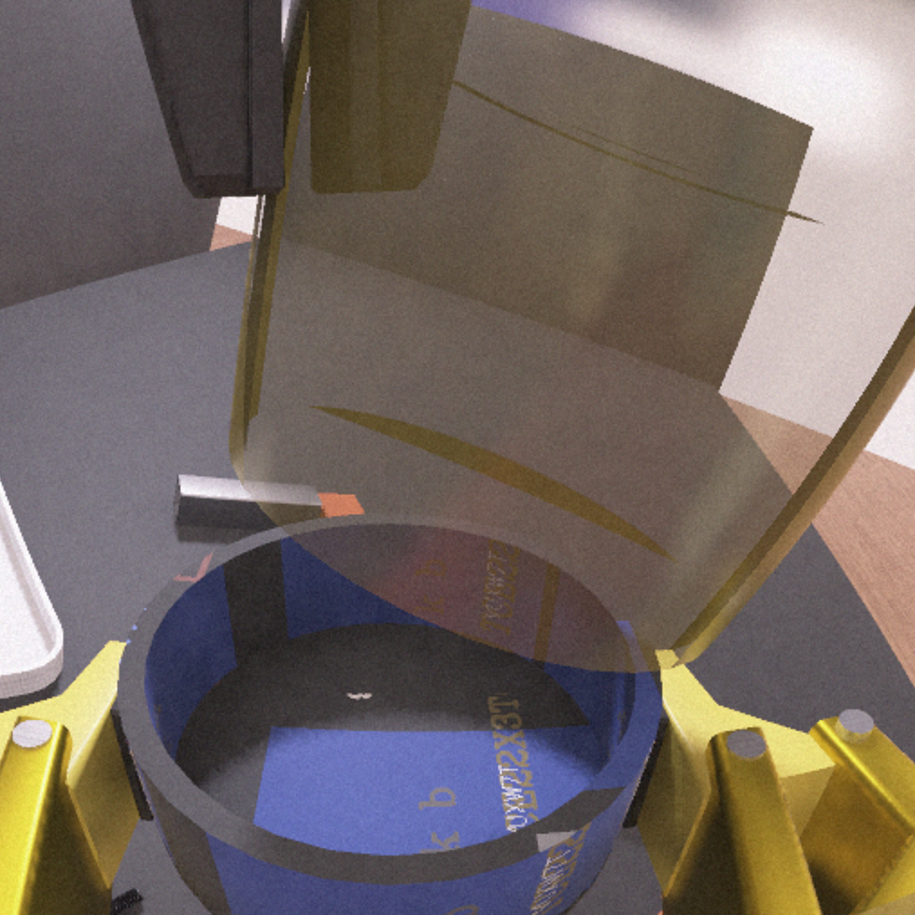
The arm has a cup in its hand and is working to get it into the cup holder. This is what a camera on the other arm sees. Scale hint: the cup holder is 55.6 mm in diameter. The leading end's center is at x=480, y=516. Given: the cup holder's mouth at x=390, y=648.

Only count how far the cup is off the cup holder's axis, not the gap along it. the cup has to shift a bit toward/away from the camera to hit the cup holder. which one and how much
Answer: away, 1.1 mm
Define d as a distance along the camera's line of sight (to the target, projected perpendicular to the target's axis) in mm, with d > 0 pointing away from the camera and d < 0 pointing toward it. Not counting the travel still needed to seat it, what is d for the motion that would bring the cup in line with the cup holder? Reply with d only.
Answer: 1.1
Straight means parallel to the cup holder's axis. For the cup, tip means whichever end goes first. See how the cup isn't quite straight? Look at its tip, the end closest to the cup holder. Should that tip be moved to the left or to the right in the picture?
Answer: Right
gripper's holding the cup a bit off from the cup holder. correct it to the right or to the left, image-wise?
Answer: to the left
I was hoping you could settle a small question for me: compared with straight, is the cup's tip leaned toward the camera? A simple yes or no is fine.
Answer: Yes
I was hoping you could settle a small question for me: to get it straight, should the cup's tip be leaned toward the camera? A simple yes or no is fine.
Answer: No
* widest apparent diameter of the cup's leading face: 521 px
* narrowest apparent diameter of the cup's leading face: 174 px
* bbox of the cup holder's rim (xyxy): [145, 524, 633, 852]
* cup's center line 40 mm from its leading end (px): x=633, y=131
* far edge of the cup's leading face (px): x=461, y=446
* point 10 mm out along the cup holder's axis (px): x=391, y=578
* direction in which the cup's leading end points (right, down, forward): [-0.35, 0.92, 0.15]
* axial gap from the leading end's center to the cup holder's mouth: 18.9 mm
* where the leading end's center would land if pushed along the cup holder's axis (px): x=468, y=658
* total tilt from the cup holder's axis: 22°
